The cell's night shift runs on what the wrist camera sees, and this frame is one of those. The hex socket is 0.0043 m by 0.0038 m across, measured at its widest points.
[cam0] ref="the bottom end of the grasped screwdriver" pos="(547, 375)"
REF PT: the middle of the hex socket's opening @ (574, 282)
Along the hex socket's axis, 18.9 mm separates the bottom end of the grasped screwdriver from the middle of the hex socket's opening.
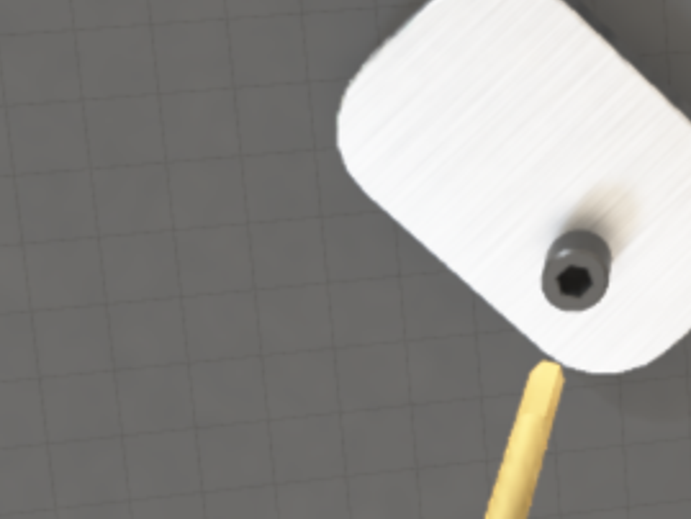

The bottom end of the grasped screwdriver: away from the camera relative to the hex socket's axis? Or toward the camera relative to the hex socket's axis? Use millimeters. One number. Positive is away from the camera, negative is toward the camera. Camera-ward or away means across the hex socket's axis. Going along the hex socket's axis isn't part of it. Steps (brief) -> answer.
Tip at (547, 375), hex socket at (574, 282)
Gap along the axis ≈ 18.9 mm
Pushed straight in, it lands at (565, 287)
Its miss has a component of 6.6 px away from the camera
Scale that way ≈ 7.97 px/mm
Offset = 6.6 / 7.97 = 0.8 mm
Final answer: 0.8
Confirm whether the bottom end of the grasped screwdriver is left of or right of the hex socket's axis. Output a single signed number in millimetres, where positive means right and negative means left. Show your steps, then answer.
Tip at (547, 375), hex socket at (574, 282)
Gap along the axis ≈ 18.9 mm
Pushed straight in, it lands at (565, 287)
Its miss has a component of 8.1 px left
Scale that way ≈ 8.45 px/mm
Offset = 8.1 / 8.45 = 1.0 mm
Final answer: -1.0
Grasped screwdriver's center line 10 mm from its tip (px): (531, 429)
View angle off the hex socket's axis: 28°
